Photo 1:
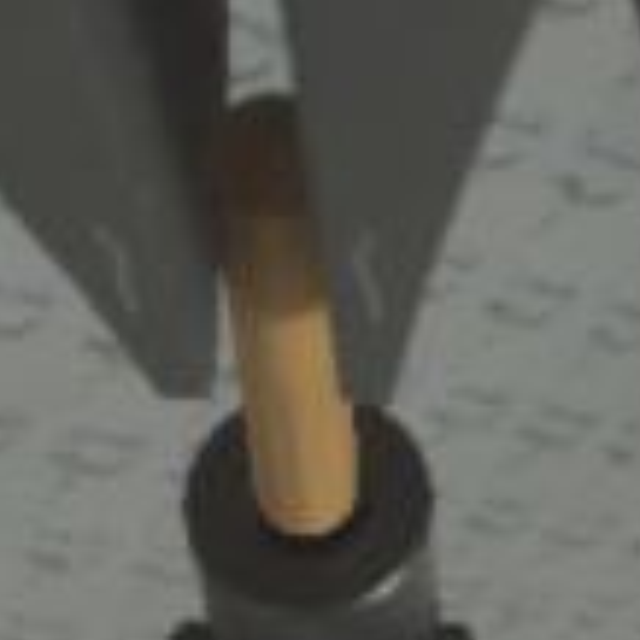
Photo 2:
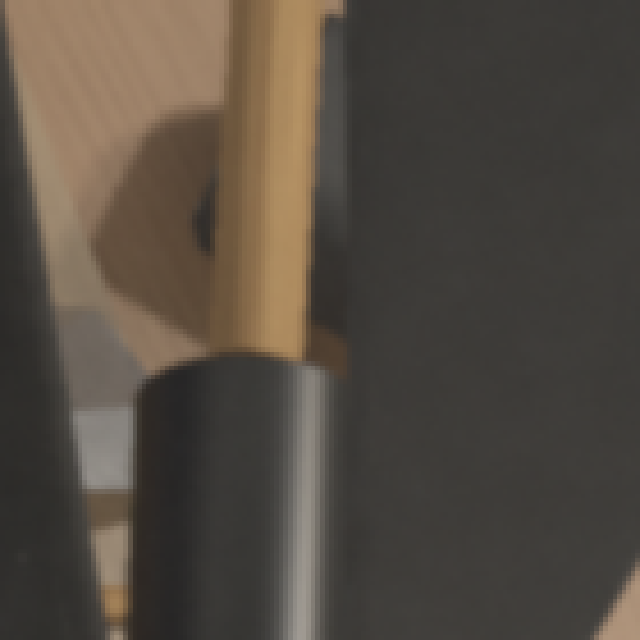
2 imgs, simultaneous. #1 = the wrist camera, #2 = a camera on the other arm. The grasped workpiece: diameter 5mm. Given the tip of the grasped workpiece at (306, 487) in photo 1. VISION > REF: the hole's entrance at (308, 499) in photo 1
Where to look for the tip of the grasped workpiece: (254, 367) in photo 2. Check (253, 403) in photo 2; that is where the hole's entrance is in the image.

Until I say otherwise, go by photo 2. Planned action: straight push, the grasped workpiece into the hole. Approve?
No. Tilt the grasped workpiece's tail end 6° farther from the camera, pivoting on its tip. Then guide it straight in.
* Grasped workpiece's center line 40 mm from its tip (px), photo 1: (279, 221)
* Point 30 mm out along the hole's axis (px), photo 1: (272, 250)
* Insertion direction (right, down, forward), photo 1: [-0.04, 0.36, 0.93]
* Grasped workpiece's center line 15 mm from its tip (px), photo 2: (270, 96)
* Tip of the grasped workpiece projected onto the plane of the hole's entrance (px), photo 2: (253, 403)
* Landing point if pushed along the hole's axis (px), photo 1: (308, 501)
